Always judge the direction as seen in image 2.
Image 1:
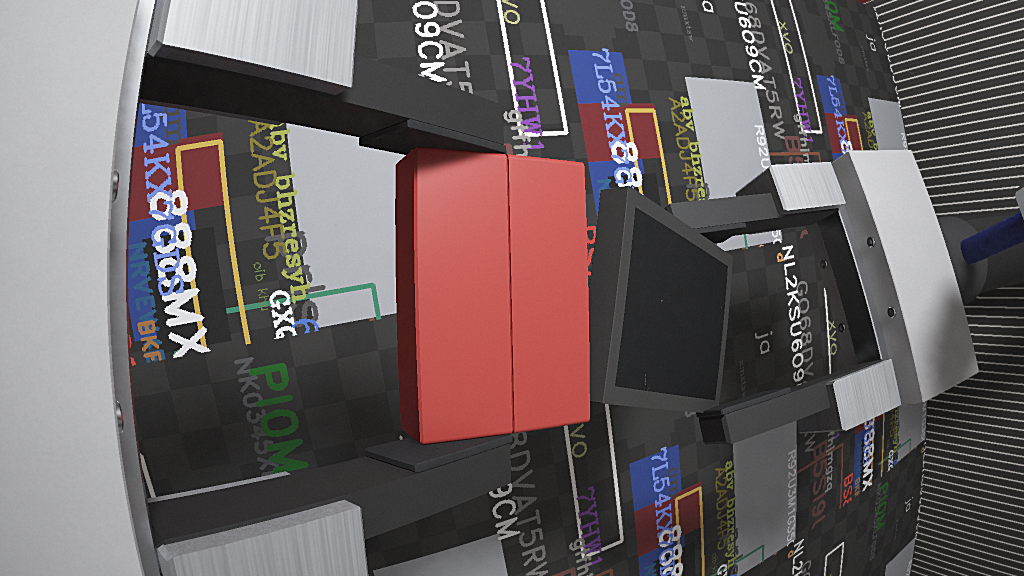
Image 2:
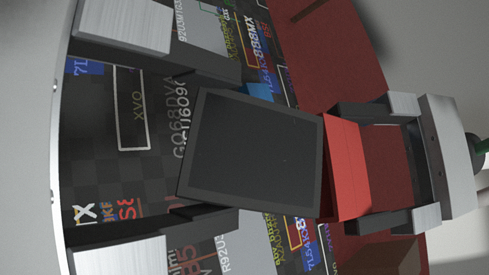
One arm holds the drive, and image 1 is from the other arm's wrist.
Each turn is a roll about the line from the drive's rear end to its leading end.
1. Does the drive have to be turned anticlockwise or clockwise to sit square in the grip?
Clockwise

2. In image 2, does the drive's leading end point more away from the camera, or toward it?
Away

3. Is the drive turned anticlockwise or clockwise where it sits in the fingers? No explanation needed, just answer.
Anticlockwise
